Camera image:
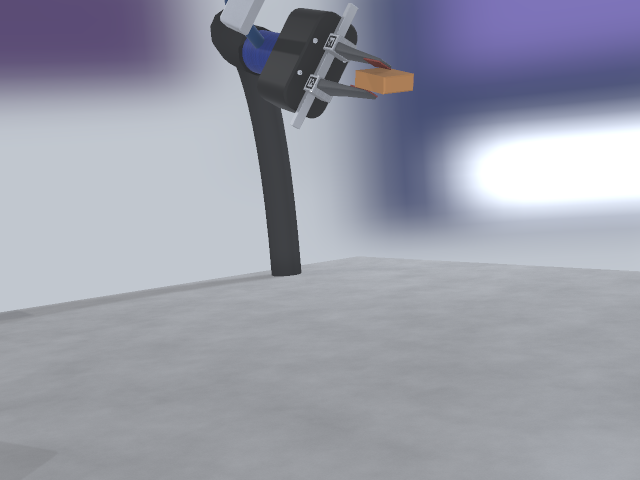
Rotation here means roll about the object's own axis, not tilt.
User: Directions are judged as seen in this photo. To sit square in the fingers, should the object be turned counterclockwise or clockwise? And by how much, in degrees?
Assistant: Clockwise, 31 degrees

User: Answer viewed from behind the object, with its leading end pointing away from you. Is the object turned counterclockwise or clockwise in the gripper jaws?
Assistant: Clockwise

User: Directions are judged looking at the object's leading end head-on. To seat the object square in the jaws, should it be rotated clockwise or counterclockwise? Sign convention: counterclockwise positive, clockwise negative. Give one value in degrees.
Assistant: -31
